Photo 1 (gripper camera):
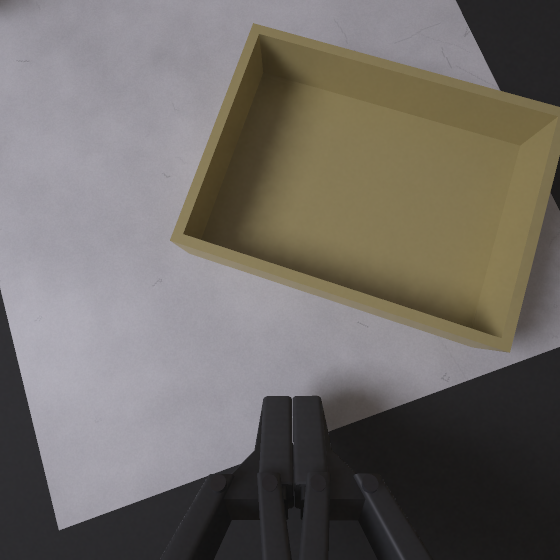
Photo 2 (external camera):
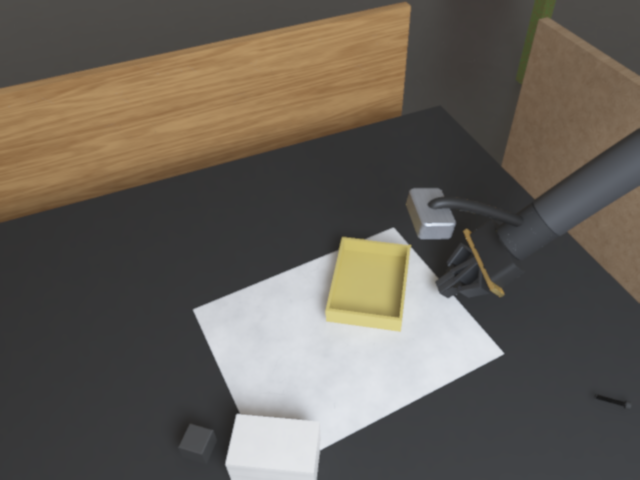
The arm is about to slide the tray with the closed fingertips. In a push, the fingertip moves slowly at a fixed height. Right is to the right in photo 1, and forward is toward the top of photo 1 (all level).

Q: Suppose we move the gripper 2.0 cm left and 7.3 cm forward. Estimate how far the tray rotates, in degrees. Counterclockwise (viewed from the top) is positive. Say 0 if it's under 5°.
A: -19

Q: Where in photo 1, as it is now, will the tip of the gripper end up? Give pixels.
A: (242, 226)

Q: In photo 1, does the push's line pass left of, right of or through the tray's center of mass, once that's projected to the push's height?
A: Left of it

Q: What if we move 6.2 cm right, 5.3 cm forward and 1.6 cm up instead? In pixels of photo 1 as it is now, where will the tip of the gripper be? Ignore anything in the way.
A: (470, 267)

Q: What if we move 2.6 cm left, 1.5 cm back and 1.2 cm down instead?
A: (230, 440)
